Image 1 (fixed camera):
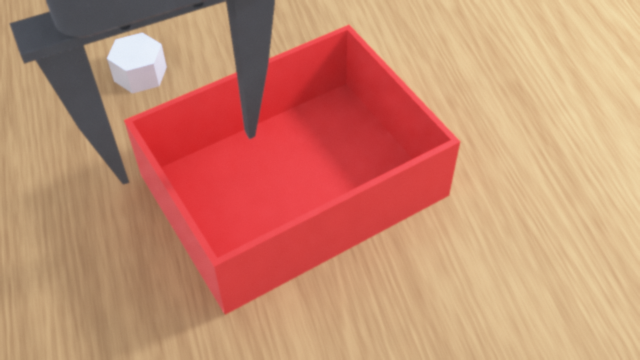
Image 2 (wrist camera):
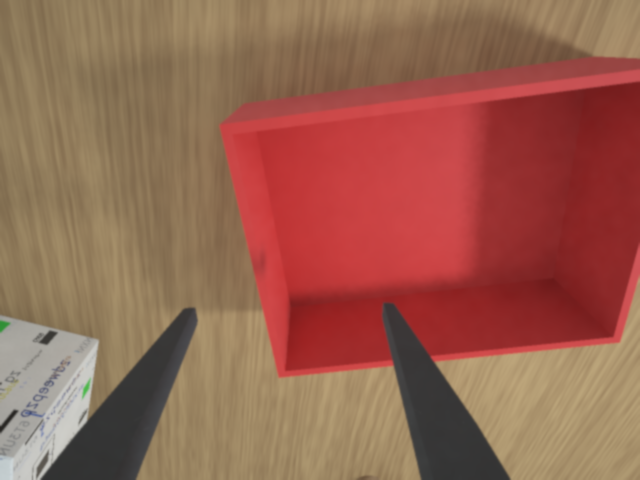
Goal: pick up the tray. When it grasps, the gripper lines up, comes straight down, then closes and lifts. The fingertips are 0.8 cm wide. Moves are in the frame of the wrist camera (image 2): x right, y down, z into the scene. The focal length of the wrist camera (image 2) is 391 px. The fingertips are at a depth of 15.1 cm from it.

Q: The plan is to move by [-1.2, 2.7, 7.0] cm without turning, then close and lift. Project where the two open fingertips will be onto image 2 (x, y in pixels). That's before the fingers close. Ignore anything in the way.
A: [215, 338] and [342, 335]

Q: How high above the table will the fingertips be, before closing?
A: 3.0 cm

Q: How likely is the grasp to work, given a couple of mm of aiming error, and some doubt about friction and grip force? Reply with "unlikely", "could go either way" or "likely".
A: unlikely

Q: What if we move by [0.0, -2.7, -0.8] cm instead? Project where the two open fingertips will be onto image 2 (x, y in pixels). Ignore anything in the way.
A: [190, 243] and [385, 238]

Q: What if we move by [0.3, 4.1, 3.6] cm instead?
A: [226, 385] and [376, 381]
